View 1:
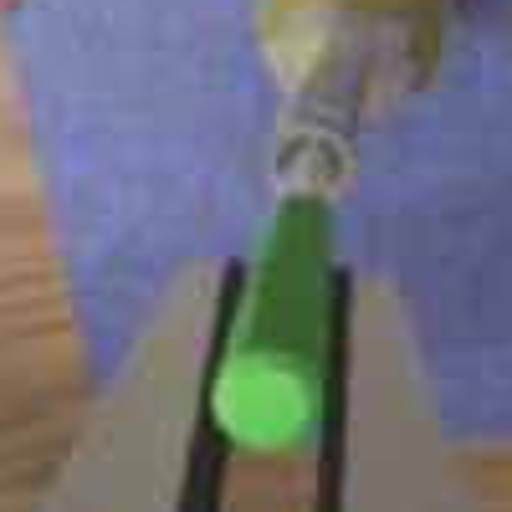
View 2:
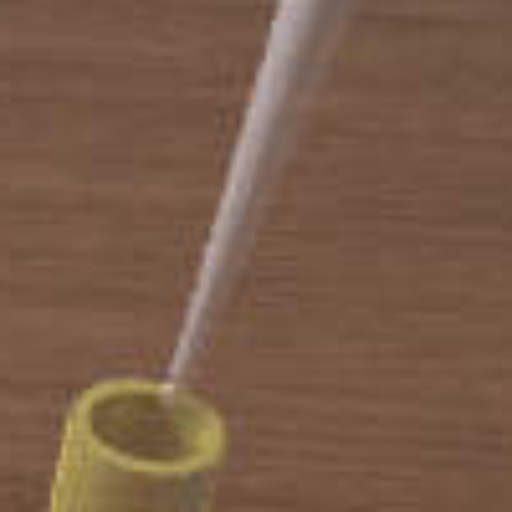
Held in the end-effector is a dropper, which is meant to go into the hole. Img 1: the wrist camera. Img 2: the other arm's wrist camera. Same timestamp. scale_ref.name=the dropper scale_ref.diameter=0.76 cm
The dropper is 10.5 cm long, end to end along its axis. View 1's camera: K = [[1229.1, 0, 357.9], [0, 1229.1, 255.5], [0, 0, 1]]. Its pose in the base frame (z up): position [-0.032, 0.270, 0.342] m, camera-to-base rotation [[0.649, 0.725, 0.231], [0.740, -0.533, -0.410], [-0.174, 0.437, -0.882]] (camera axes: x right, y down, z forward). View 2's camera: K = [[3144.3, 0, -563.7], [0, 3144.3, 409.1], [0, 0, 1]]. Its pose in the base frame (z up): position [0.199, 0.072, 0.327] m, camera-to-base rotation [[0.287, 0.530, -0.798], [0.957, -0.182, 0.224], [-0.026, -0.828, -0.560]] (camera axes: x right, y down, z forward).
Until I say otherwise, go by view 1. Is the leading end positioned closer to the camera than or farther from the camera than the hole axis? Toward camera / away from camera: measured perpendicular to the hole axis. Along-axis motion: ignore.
closer
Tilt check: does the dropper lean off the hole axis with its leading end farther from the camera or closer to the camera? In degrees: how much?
farther, 13 degrees
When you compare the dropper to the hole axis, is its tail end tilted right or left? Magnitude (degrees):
right, 1 degree
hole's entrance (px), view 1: [309, 165]
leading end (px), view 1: [315, 141]
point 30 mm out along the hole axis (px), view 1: [281, 254]
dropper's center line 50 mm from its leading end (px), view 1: [301, 219]
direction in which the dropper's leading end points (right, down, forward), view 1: [0.00, -0.27, 0.96]
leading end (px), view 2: [171, 401]
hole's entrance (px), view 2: [147, 426]
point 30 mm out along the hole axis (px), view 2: [213, 136]
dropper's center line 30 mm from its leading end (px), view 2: [285, 94]
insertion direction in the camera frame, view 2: [-0.04, 0.80, 0.60]
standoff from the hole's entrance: 0.3 mm
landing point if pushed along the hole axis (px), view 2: [171, 404]
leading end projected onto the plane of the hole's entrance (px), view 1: [315, 140]
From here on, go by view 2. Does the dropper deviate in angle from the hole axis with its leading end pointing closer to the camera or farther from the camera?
closer
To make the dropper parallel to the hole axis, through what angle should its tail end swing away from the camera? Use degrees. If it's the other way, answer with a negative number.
-11
